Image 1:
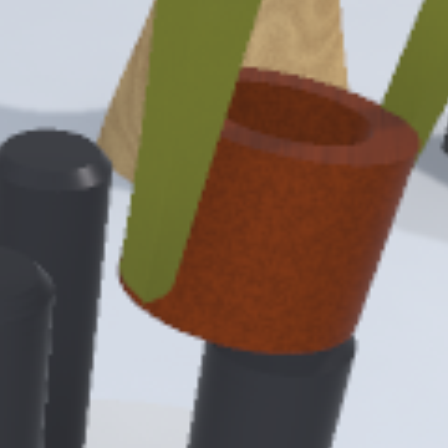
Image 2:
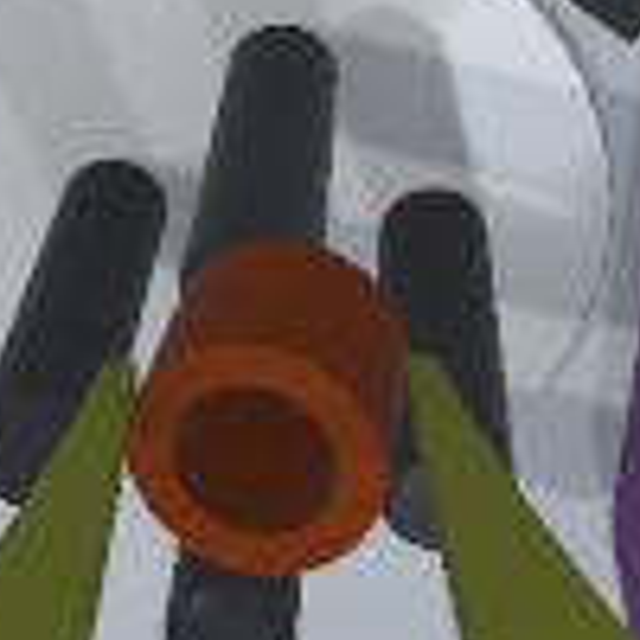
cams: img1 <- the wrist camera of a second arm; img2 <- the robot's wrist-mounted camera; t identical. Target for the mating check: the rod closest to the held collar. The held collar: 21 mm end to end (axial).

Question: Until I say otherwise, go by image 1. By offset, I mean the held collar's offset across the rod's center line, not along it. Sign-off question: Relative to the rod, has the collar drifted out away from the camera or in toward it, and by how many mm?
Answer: In toward the camera, 1.5 mm

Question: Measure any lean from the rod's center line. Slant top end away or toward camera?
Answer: toward

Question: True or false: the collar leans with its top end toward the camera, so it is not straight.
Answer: False

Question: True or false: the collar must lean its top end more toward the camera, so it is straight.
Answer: True

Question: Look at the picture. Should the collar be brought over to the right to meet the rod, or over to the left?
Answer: right

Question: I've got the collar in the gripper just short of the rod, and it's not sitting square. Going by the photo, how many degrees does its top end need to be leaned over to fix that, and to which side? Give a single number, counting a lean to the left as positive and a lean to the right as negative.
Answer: 5°

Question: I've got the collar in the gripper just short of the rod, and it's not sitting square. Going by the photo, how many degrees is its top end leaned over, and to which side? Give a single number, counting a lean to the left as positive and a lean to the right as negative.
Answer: -5°
